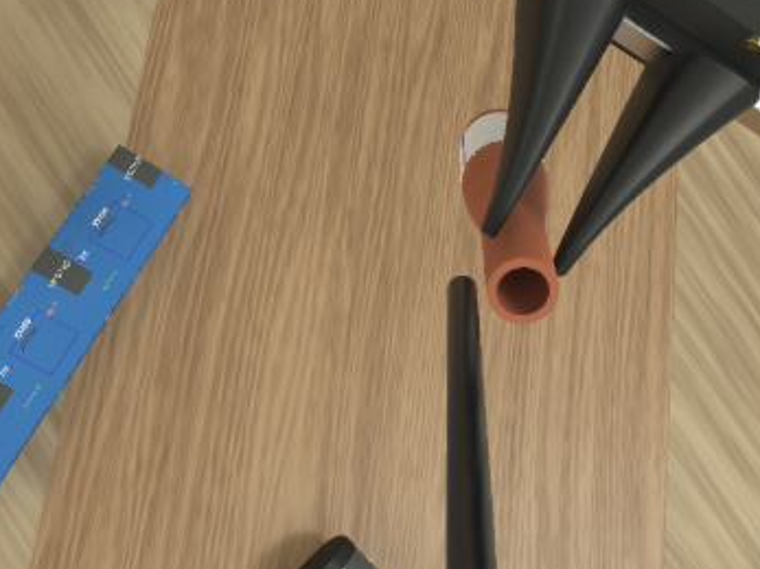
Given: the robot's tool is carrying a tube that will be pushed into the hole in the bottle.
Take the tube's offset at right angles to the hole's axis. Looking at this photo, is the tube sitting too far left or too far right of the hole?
It's sitting too far left.
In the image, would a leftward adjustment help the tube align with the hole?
No
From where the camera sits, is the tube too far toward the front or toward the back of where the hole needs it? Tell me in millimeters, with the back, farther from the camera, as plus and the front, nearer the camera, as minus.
-3.2 mm
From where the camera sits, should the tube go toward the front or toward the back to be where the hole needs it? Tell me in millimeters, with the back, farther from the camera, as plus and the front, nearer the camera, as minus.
+3.2 mm
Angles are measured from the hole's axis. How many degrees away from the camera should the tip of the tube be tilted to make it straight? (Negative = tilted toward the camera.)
-5°
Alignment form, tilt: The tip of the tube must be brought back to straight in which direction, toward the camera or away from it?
The tip must be brought back 5° toward the camera.
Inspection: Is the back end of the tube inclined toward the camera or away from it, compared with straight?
The back end is inclined 5° toward the camera.
